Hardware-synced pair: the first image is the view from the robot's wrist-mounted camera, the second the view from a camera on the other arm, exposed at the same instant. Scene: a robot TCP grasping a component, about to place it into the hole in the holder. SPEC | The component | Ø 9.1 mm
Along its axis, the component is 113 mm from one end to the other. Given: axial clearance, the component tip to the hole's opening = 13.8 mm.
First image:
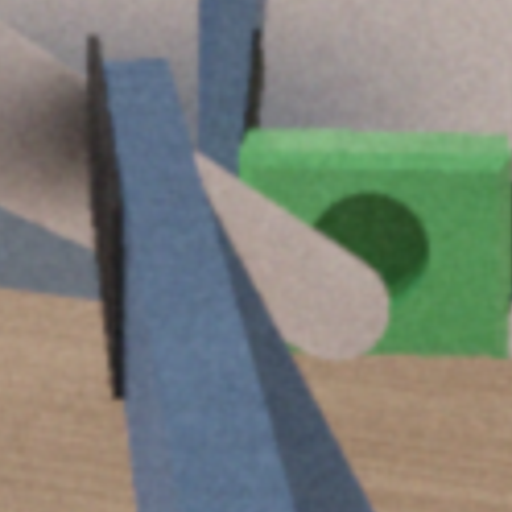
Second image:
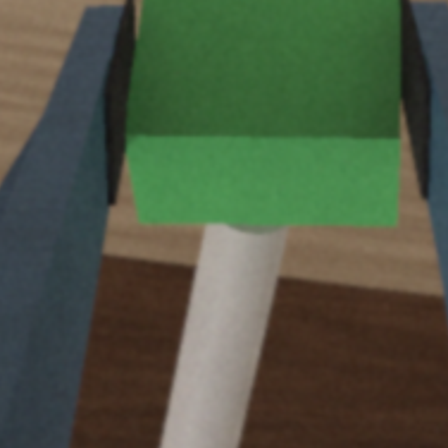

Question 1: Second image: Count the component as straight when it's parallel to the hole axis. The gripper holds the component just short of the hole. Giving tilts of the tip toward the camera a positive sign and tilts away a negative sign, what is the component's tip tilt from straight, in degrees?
-17°
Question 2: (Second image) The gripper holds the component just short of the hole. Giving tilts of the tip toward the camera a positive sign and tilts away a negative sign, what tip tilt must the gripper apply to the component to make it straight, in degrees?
+17°
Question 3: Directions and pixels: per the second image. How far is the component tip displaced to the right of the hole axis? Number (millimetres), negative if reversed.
-2.1
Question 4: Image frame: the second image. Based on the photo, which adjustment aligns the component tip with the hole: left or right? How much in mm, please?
2.1 mm right
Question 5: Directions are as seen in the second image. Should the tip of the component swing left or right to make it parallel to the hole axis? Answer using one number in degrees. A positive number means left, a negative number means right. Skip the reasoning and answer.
13
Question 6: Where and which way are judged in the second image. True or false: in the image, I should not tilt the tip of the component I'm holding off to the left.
False
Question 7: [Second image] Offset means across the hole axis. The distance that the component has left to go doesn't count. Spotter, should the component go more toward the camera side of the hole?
Yes
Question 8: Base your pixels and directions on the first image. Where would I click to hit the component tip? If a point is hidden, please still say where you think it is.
[337, 308]
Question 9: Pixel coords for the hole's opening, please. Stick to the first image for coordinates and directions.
[368, 252]
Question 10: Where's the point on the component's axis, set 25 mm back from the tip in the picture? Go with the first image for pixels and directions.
[269, 270]
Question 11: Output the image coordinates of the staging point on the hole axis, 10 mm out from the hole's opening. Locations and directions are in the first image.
[367, 272]
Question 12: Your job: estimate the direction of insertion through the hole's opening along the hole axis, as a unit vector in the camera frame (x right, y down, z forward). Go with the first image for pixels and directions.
[0.12, -0.07, 0.99]
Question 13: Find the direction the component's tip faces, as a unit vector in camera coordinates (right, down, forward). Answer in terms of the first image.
[0.30, 0.24, 0.92]
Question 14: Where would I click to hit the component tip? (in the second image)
[251, 206]
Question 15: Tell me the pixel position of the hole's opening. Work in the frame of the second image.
[268, 154]
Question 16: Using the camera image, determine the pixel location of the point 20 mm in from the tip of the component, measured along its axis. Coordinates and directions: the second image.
[222, 340]
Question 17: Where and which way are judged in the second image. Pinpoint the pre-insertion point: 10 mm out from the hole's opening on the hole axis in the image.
[271, 207]
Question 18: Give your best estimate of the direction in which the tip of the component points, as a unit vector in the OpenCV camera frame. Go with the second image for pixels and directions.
[0.21, -0.86, -0.46]
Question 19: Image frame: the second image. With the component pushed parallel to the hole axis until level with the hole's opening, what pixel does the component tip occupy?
[245, 132]
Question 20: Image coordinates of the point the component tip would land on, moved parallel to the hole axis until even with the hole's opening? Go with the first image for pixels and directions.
[341, 279]
